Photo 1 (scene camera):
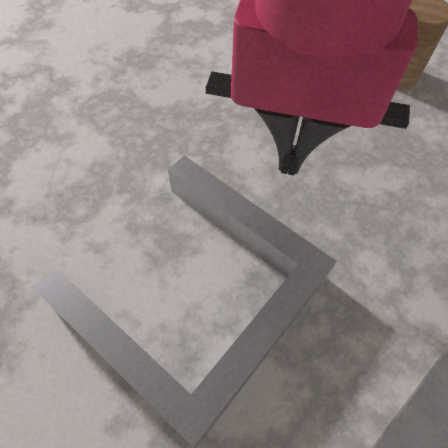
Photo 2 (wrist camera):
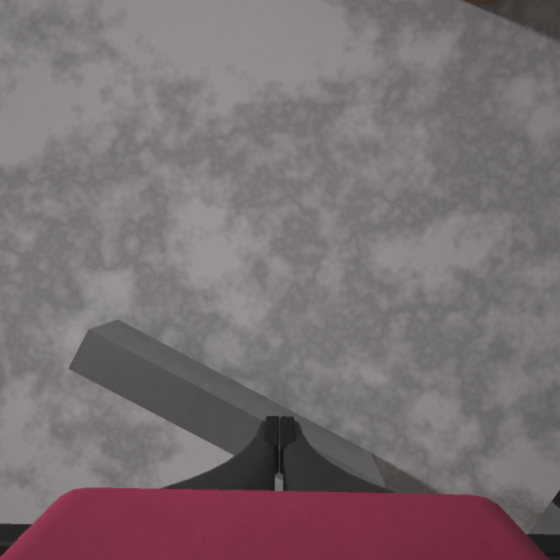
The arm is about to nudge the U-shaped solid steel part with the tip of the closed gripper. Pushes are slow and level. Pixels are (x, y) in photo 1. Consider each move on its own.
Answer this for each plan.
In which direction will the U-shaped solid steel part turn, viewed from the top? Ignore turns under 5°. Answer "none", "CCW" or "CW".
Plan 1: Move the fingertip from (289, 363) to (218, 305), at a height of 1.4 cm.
none
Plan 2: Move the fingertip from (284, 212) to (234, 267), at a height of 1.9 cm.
none
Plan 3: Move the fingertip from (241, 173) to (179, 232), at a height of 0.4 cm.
CCW
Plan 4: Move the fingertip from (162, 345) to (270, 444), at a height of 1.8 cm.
CCW
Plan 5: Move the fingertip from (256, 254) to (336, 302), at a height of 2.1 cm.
CW
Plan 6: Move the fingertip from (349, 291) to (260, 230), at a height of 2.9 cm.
CCW
